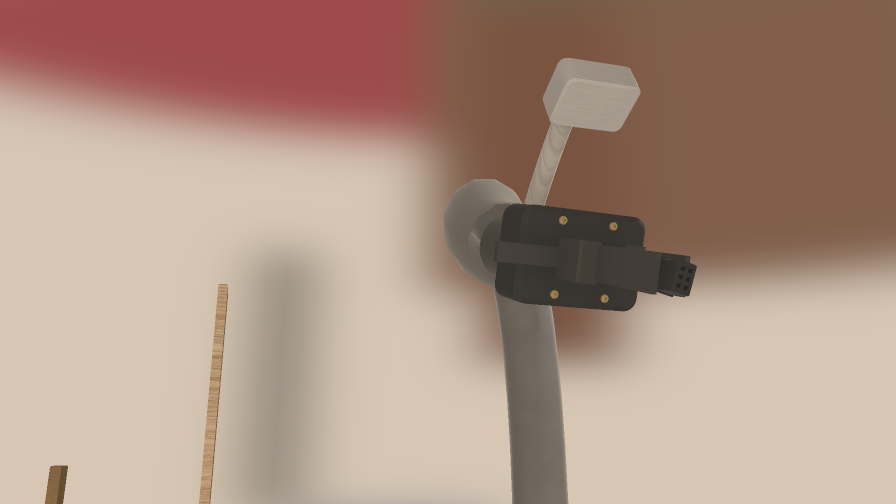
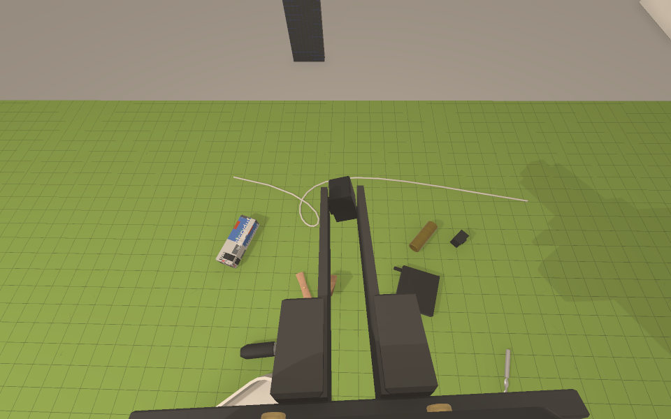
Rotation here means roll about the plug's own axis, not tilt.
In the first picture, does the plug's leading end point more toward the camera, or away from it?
Toward
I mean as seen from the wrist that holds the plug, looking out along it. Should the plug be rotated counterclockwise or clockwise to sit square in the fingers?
Clockwise
